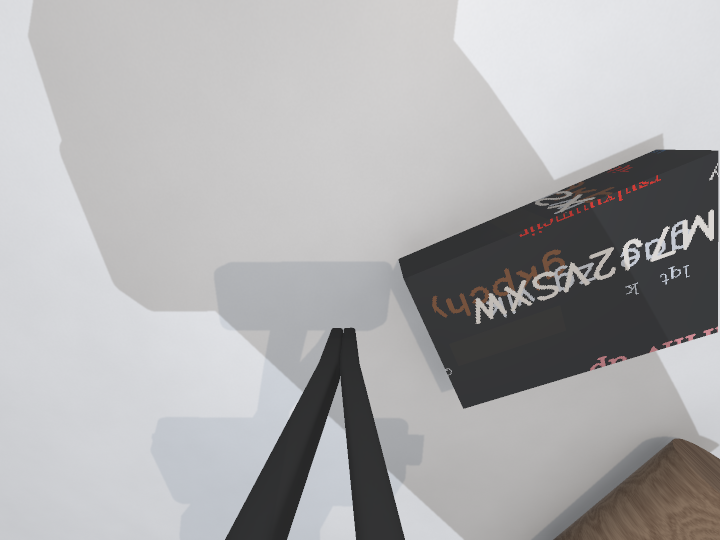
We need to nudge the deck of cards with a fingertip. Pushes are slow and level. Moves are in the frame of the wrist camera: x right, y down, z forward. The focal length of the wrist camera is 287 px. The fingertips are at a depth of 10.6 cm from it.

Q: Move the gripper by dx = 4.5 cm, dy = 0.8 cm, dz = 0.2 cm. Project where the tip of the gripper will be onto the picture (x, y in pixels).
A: [463, 357]

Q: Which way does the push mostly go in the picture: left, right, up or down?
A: right

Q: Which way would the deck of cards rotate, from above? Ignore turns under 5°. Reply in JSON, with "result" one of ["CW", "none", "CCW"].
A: {"result": "CCW"}

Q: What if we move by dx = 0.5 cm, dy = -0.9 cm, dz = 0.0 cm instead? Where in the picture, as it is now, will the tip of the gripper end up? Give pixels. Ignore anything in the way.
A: [357, 312]

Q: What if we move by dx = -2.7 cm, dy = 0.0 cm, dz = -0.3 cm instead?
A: [267, 339]

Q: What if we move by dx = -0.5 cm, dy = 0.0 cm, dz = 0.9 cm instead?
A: [332, 332]
